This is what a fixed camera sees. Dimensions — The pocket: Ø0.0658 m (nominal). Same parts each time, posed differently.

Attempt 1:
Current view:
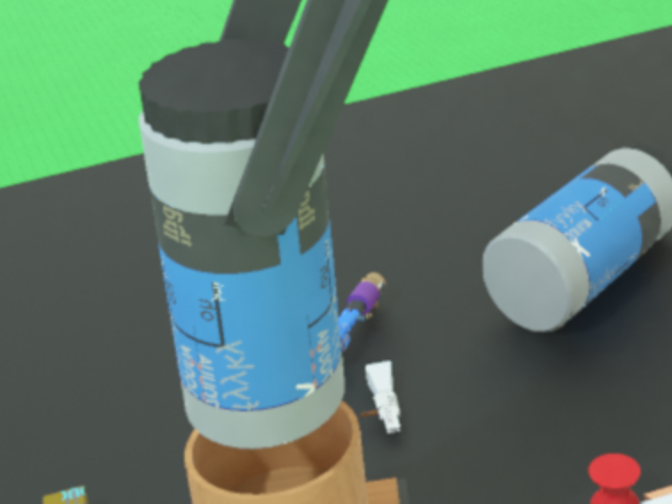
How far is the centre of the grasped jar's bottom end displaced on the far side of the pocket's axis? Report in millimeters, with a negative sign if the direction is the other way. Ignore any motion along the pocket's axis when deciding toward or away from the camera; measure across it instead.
-5.4
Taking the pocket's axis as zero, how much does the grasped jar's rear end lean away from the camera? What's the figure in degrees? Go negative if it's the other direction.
-4
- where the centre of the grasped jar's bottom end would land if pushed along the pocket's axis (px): (273, 448)

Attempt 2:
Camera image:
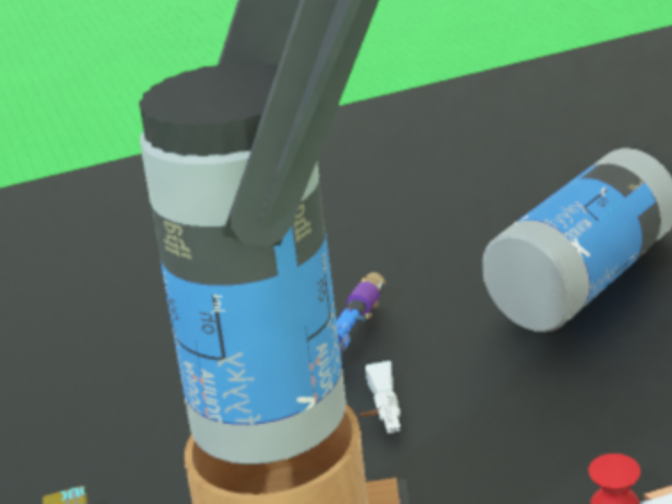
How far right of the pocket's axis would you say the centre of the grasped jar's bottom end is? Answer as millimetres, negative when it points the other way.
0.0
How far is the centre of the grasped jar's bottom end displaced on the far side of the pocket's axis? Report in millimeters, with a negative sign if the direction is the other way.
0.0
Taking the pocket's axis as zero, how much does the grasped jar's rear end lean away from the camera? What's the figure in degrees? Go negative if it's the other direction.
0
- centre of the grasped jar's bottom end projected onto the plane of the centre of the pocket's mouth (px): (272, 439)

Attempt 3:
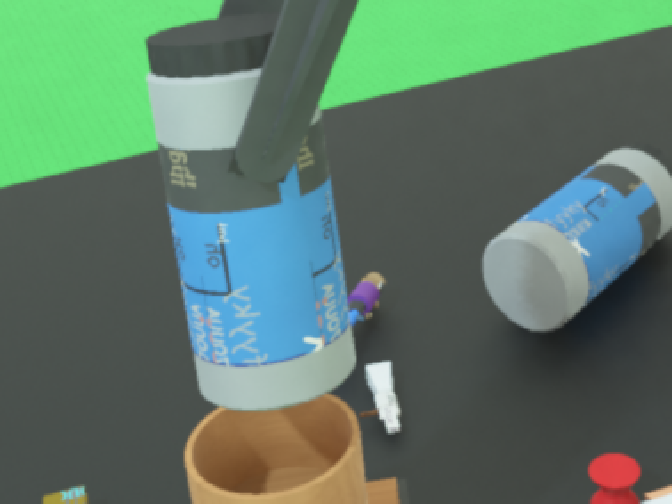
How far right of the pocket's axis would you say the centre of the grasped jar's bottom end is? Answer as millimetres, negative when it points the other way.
+6.1
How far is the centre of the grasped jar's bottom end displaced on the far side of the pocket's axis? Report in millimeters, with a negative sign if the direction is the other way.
+1.0
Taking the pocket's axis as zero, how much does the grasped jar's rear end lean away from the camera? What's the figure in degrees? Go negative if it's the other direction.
+10
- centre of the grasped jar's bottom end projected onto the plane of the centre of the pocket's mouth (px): (287, 435)

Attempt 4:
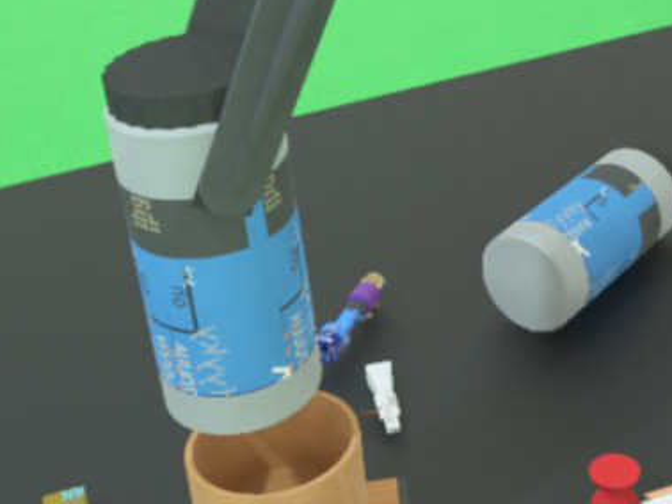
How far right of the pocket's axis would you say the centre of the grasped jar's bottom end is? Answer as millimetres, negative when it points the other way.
-7.8
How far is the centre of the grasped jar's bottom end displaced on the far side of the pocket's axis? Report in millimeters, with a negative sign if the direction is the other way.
+4.2
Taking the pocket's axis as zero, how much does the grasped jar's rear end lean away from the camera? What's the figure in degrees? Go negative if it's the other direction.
-2
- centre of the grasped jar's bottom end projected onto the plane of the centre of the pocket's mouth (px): (252, 437)
